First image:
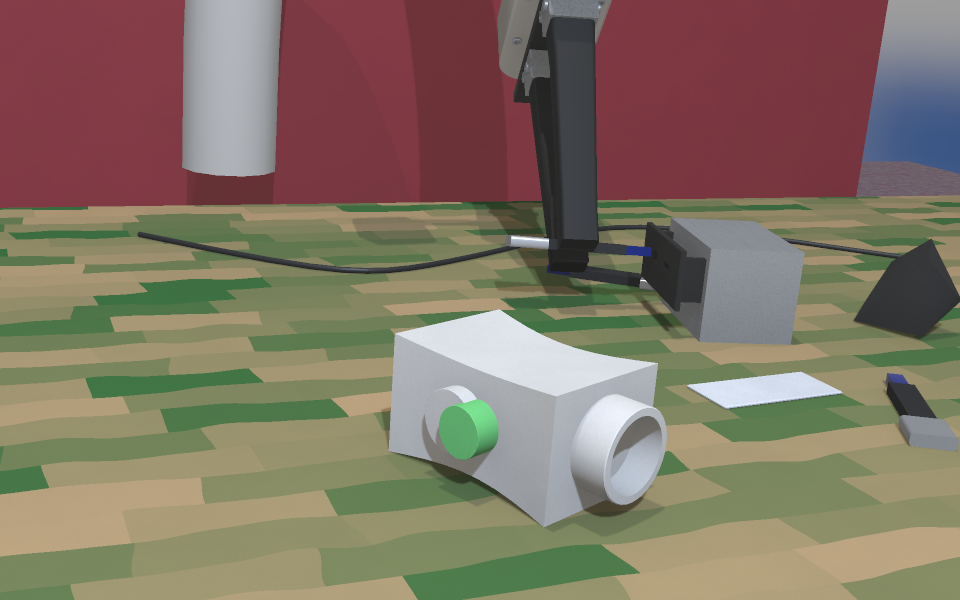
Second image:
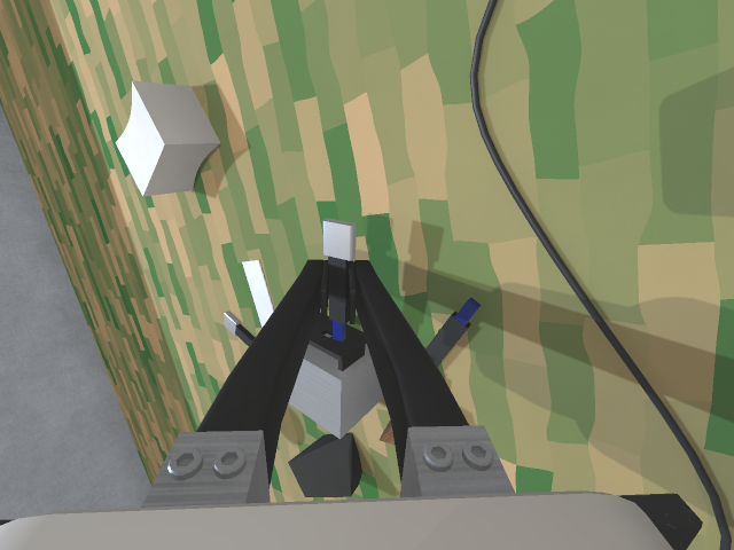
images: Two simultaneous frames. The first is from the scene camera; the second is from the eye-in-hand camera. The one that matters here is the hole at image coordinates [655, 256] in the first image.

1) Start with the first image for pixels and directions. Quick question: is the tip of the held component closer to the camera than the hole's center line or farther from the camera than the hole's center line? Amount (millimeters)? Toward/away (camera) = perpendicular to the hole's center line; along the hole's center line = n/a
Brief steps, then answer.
The first image: tip at [649, 251], hole at [655, 256]
The second image: tip at [339, 338], hole at [328, 333]
Let g be the gap along the axis, d the offset away from the first image's camera, and s the offset downward in the first image
s ≈ -1.8 mm
In the first image it looks 2.7 mm out along the axis: 0.96 g + 0.28 d = 2.7
In the second image it looks 6.0 mm across the axis (right is positive): 0.87 d + 0.5 s = 6.0
Solving: g = 0.5 mm, d = 7.9 mm
Answer: Farther, 7.9 mm
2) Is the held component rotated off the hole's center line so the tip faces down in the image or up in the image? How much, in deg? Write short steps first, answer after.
Tip at [649, 251]
50 mm back along its center line: [540, 243]
If it were straight, that would be at [540, 247]
The difference has a component of 4.3 px up in the image
At about 2.25 px/mm, that's 4.3 / 2.25 = 1.9 mm
Its back end leans asin(1.9 / 50) = 2° that way, so its tip points down in the image
Answer: Down, 2°
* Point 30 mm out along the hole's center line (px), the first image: [589, 253]
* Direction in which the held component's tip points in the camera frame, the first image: [0.99, 0.07, 0.13]
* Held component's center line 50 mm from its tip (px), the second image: [339, 251]
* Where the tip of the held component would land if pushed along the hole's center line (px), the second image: [339, 339]
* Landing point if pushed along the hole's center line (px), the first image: [650, 251]
